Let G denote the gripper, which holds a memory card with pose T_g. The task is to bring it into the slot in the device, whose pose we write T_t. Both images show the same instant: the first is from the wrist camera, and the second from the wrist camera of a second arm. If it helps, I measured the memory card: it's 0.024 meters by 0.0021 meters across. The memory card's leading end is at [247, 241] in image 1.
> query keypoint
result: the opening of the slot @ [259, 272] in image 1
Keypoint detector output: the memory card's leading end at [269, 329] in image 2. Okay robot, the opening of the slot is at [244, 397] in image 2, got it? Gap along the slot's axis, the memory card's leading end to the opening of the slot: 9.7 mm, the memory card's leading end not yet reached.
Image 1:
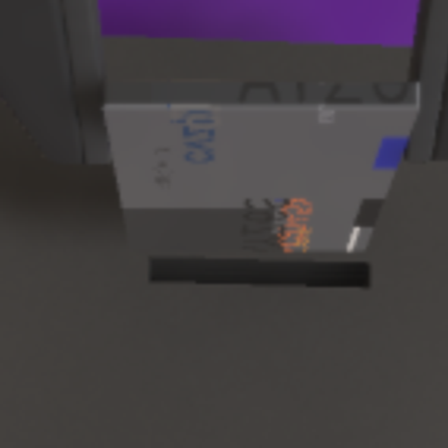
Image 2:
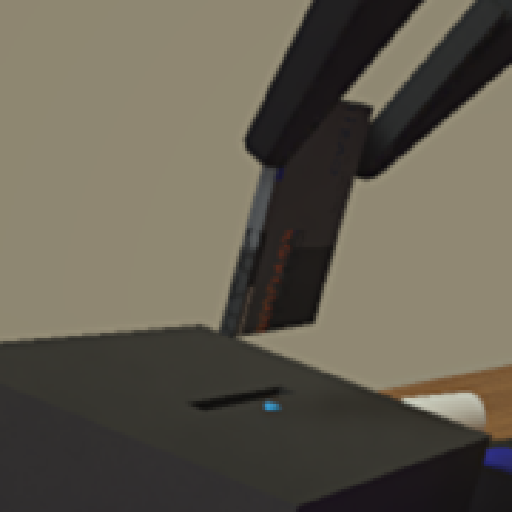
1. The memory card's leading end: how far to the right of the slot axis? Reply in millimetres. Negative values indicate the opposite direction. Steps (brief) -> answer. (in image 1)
Leading end at [247, 241], slot at [259, 272]
Gap along the axis ≈ 9.7 mm
Pushed straight in, it lands at [246, 271]
Its miss has a component of 13.4 px to the left
Scale that way ≈ 9.03 px/mm
Offset = 13.4 / 9.03 = 1.5 mm
So: -1.5

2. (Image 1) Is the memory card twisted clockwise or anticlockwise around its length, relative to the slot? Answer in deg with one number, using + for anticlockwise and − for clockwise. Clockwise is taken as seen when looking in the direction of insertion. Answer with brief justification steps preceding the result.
Across its leading end, its midline runs from [130, 241] to [364, 241]
Matched to the slot, that would run from [130, 237] to [364, 245]
So it's rolled about 2° anticlockwise
So: 2

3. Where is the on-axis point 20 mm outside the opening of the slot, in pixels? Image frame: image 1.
[265, 203]

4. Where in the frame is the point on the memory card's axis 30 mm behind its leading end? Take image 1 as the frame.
[260, 106]

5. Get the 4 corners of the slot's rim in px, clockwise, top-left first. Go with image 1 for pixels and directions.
[148, 256], [371, 262], [370, 288], [147, 281]

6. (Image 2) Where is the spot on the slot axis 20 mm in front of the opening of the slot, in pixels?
[284, 255]

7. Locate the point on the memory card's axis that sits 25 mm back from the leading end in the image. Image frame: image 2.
[317, 149]

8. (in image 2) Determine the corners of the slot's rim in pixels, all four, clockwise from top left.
[185, 403], [280, 386], [297, 392], [204, 410]

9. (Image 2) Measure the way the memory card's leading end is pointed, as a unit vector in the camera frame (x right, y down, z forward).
[-0.29, 0.94, 0.17]

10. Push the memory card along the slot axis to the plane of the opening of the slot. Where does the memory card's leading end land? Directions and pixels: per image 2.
[250, 396]
